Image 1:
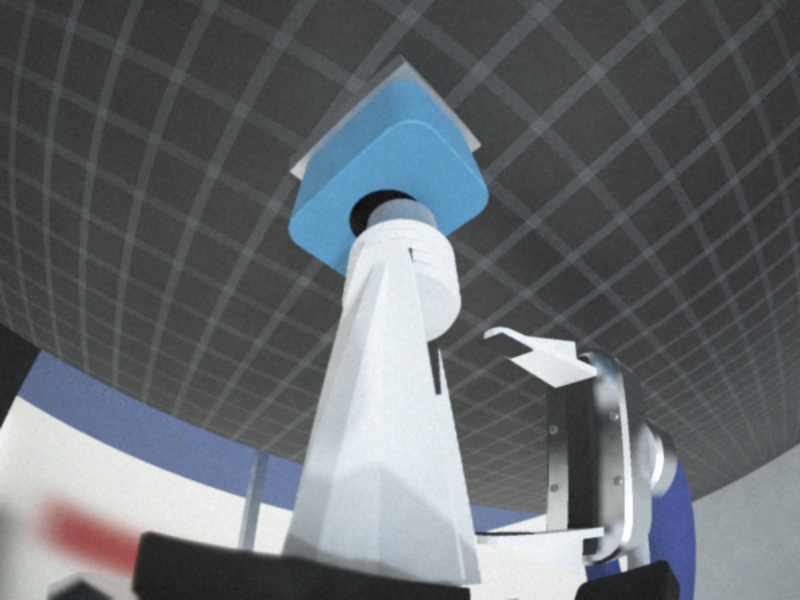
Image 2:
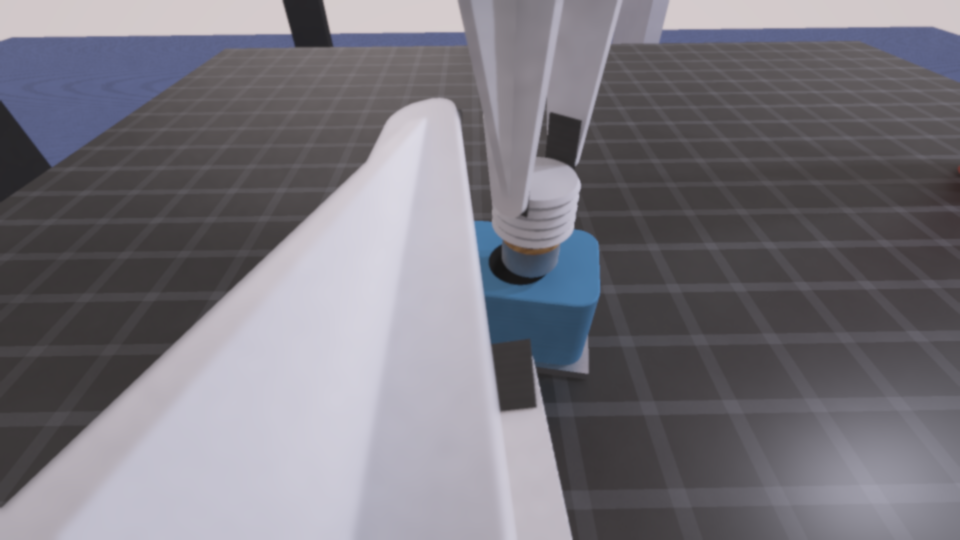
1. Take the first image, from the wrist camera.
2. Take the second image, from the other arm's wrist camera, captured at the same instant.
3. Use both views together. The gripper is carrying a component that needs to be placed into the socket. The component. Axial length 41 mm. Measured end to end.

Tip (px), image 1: [401, 226]
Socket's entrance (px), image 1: [387, 221]
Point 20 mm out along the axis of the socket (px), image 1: [388, 257]
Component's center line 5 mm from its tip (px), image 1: [401, 235]
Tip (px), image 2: [529, 258]
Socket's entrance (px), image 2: [519, 261]
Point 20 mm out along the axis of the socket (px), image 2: [521, 229]
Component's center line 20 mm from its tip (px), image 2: [532, 222]
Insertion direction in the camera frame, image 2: [0.02, 0.67, 0.74]
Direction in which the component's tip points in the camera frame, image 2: [0.02, 0.73, 0.69]
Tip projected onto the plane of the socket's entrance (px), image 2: [528, 267]
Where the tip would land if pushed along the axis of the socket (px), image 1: [401, 218]
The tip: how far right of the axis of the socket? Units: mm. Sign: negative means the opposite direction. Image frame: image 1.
5
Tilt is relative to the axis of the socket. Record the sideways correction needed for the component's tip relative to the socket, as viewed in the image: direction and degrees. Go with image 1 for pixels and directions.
Left, 3.1°
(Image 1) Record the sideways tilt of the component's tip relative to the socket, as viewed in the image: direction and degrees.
Right, 3.1°
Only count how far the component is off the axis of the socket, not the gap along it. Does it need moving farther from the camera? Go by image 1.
Yes.
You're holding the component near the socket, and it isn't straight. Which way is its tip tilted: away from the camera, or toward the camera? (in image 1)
away
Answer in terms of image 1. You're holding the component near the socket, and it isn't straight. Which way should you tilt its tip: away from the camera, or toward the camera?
toward
